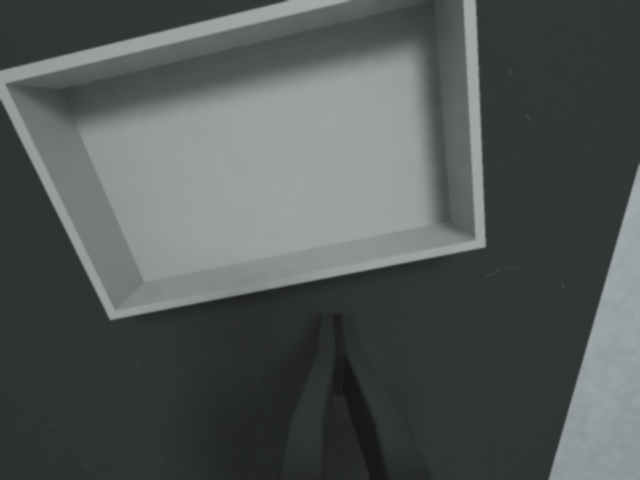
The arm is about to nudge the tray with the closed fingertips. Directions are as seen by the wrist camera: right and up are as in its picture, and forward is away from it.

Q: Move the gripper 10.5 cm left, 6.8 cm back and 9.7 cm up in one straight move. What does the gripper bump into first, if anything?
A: The tray

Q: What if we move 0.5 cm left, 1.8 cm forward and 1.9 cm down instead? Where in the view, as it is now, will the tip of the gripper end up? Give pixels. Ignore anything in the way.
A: [325, 357]
